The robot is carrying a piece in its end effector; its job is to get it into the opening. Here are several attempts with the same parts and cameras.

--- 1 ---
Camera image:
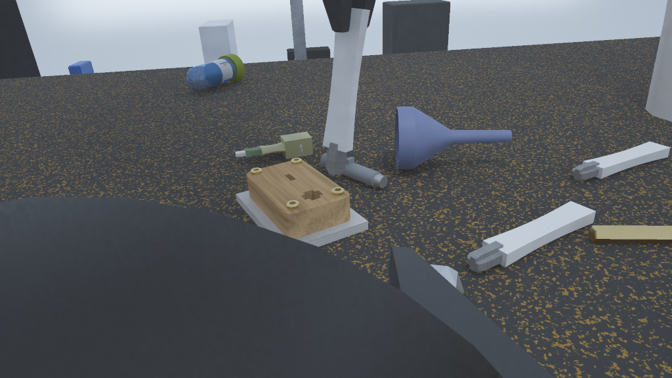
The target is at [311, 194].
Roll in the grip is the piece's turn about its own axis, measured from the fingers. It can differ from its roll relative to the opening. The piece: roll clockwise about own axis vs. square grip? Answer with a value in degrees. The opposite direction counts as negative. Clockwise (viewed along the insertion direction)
-12.8
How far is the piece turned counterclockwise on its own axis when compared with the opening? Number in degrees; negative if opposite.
+27.3
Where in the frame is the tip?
[334, 173]

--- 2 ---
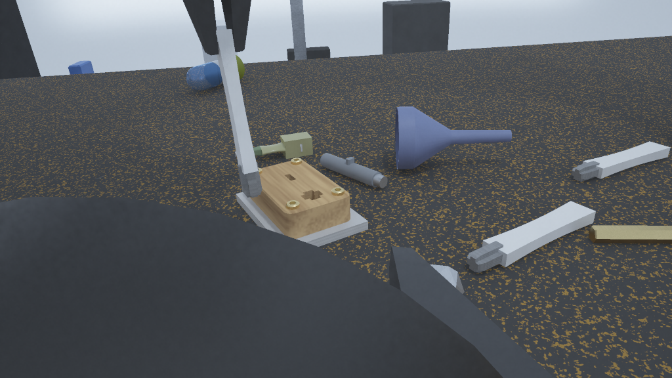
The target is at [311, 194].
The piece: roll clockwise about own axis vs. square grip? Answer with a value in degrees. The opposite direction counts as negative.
+6.6
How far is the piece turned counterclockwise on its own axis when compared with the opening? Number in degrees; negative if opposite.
-6.6
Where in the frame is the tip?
[253, 195]

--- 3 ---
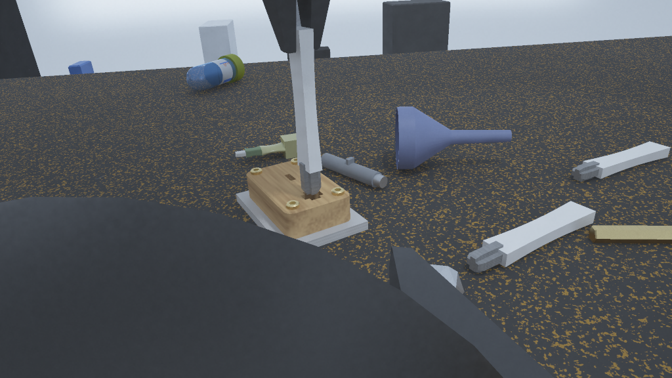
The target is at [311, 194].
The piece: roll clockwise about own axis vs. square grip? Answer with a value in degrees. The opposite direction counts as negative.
0.0
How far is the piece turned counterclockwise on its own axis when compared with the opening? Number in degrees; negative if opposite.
0.0
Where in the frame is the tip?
[311, 192]

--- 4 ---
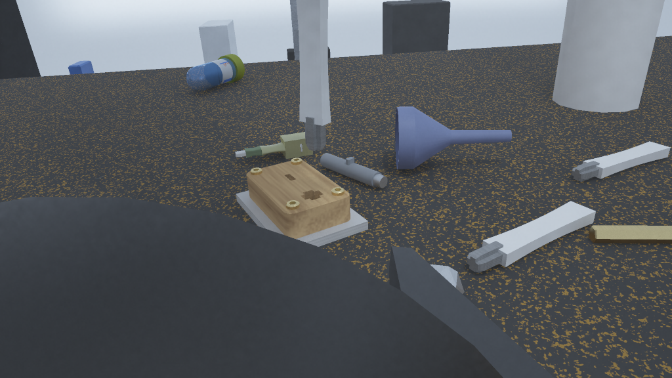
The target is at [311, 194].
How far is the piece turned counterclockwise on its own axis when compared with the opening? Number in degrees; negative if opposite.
+26.6
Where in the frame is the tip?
[315, 148]

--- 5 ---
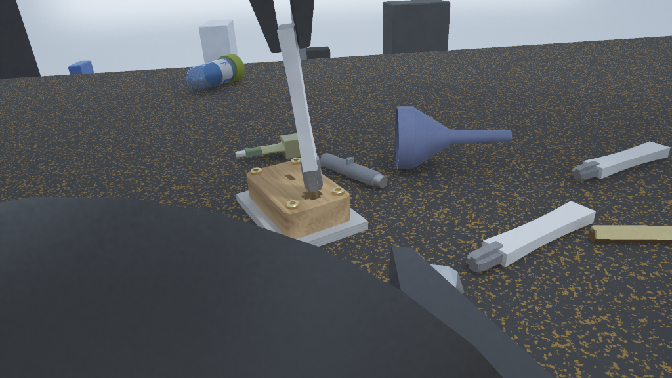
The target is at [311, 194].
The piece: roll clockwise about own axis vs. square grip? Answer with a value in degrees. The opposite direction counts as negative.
+10.2
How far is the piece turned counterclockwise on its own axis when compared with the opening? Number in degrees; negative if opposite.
-28.5
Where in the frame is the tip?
[314, 188]

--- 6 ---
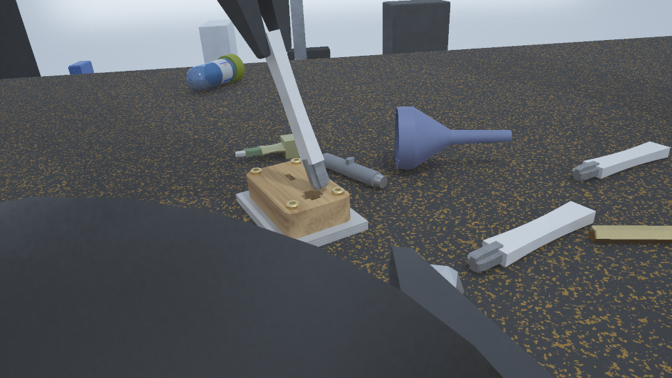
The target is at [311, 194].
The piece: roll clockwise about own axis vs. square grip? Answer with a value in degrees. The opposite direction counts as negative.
+6.7
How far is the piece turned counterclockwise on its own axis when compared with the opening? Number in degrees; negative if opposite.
+0.5
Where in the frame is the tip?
[321, 187]

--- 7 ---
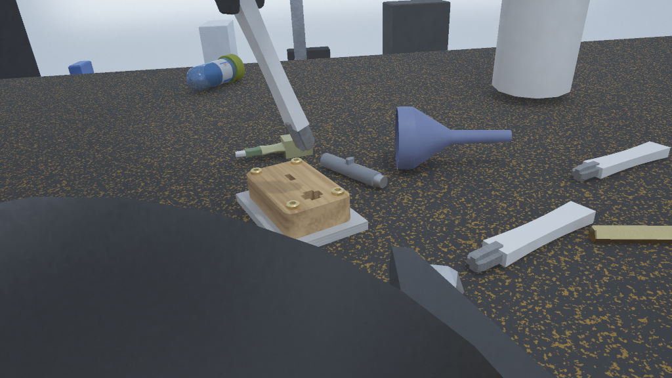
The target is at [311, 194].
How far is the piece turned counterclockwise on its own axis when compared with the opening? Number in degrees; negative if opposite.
+2.1
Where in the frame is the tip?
[307, 147]

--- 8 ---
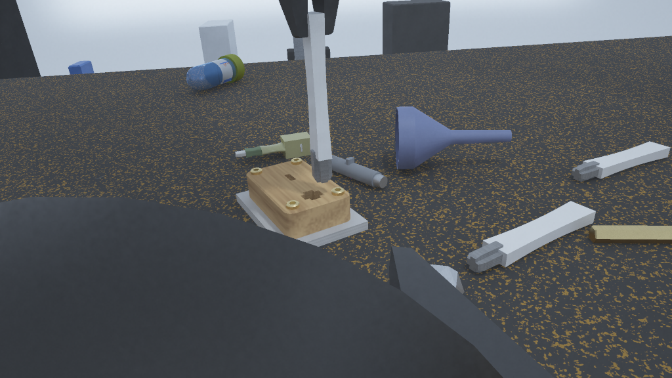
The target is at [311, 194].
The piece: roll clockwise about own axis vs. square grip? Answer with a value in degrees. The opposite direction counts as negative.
+9.7
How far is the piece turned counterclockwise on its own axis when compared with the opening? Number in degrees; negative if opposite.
-9.7
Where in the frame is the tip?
[322, 180]
